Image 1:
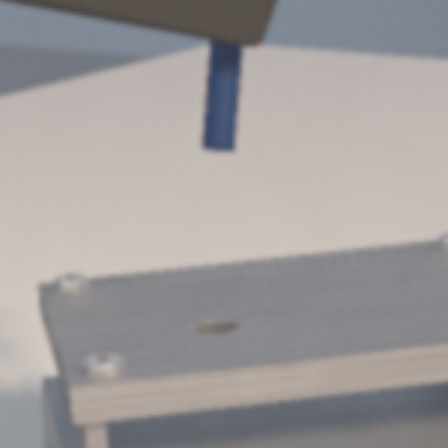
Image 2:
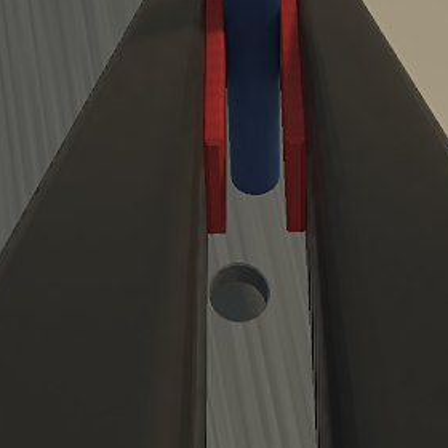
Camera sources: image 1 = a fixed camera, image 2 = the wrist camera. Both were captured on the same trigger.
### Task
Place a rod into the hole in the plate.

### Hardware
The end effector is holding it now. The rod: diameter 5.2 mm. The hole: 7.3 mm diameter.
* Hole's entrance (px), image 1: x=215, y=326
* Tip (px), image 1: x=218, y=149
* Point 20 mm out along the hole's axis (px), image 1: x=207, y=204
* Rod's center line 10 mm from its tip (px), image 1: x=223, y=84
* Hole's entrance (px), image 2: x=238, y=292
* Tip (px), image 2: x=255, y=174
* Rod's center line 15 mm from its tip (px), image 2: x=253, y=91
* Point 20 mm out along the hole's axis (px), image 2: x=243, y=227
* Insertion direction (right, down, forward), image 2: [-0.05, 0.51, 0.86]
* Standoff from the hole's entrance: 28.8 mm
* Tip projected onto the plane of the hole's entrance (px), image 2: x=246, y=274
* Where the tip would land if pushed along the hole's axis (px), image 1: x=230, y=327
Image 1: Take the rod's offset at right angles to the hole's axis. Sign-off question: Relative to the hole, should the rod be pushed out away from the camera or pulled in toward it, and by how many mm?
Out away from the camera, 1.0 mm
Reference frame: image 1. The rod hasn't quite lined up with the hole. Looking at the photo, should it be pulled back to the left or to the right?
It should be pulled back to the left.
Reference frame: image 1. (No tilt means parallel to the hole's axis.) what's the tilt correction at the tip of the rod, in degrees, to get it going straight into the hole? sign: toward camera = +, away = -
-3°
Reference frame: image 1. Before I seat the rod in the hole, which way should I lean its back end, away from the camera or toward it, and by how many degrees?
Toward the camera, by 3 degrees.
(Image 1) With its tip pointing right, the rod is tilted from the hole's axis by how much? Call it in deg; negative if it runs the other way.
-8
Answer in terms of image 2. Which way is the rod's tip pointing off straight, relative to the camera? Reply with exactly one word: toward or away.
toward
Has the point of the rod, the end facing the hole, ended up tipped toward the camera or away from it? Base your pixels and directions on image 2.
Toward the camera
